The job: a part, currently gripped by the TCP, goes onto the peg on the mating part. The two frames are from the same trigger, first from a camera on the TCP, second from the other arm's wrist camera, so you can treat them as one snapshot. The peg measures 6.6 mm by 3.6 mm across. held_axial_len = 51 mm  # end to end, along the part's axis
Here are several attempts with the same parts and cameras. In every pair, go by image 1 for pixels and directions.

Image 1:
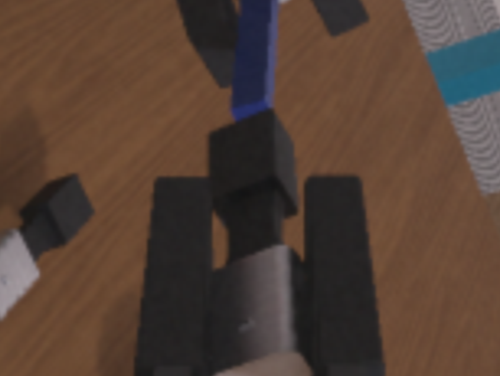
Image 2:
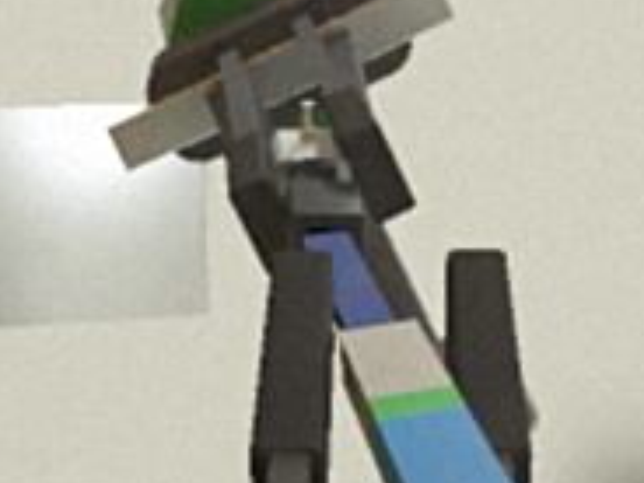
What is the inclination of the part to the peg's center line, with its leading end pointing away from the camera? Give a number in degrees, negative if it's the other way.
+2
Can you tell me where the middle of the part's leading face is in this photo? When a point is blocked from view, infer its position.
[251, 137]
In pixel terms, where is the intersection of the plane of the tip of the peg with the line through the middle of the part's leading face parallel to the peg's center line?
[254, 92]
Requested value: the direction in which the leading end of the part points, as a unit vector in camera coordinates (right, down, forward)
[-0.03, -0.53, 0.85]

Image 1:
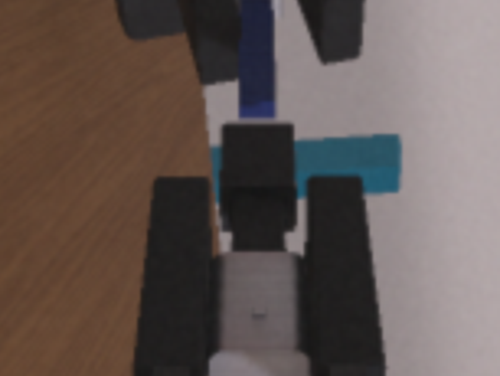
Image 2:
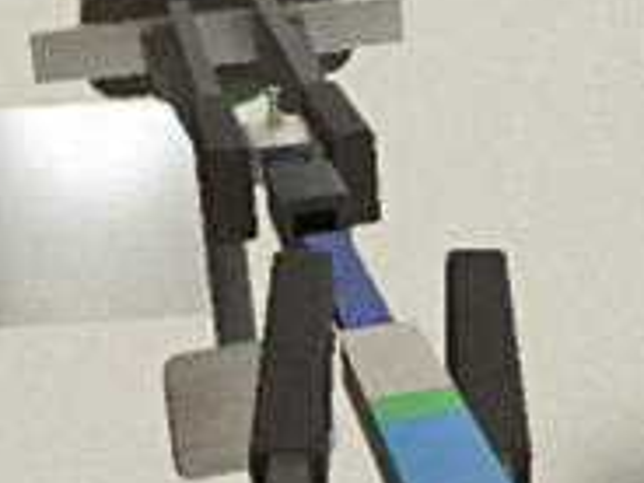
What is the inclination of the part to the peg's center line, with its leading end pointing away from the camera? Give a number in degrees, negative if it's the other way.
0
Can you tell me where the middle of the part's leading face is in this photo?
[257, 144]
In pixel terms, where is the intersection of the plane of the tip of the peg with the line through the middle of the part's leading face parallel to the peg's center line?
[257, 110]
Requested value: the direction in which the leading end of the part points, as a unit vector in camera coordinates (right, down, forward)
[0.00, -0.48, 0.88]

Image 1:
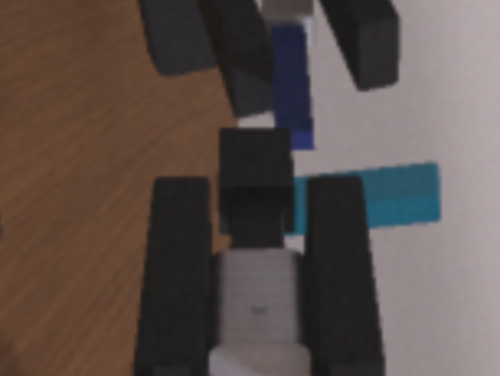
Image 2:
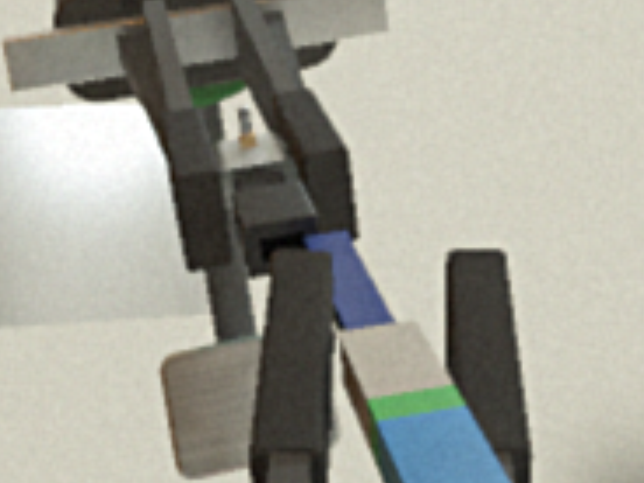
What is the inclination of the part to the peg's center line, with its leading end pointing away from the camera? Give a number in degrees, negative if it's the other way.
+1
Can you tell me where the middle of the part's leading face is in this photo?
[255, 149]
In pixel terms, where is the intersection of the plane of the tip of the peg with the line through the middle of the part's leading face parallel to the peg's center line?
[255, 143]
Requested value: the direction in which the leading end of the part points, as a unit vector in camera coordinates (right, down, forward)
[-0.01, -0.45, 0.89]

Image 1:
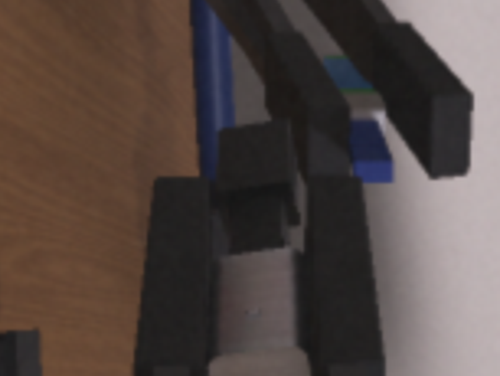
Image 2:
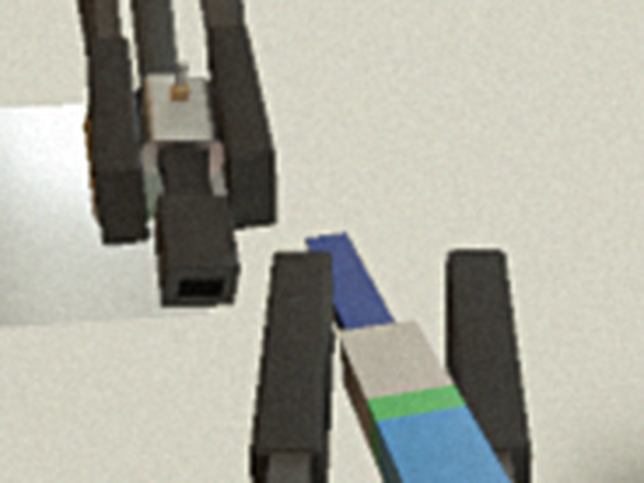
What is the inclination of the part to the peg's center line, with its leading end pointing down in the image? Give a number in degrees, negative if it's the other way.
-23
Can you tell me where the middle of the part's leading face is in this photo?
[257, 144]
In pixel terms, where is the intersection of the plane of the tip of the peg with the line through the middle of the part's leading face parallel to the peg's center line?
[258, 139]
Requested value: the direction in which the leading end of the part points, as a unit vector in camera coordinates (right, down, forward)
[0.00, -0.48, 0.88]

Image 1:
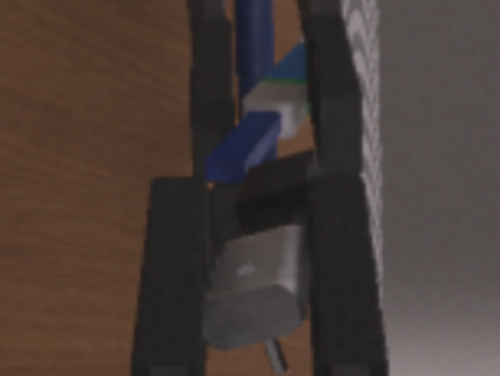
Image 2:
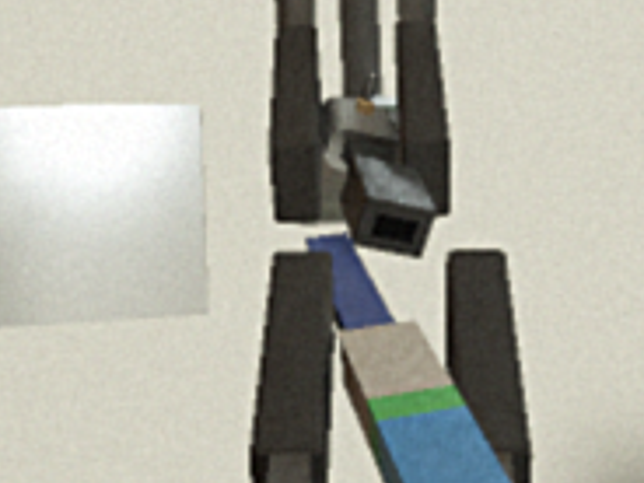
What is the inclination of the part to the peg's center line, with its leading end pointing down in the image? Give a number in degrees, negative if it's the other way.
-4
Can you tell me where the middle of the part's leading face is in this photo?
[288, 181]
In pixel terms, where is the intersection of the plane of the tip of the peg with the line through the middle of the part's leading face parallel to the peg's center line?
[290, 179]
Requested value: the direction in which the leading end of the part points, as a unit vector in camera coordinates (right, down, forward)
[0.13, -0.21, 0.97]

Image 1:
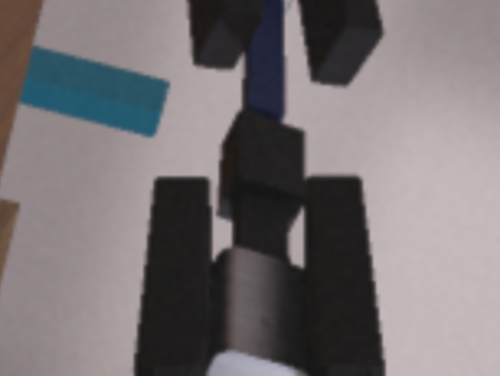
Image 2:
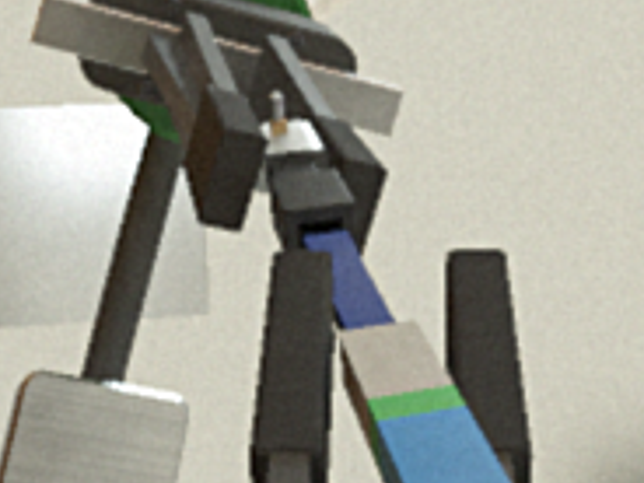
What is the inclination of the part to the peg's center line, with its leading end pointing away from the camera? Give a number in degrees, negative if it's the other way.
0
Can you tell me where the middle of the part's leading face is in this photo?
[262, 138]
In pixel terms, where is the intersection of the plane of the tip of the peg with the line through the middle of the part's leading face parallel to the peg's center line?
[263, 118]
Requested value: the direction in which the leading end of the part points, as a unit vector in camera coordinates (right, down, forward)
[0.02, -0.53, 0.85]
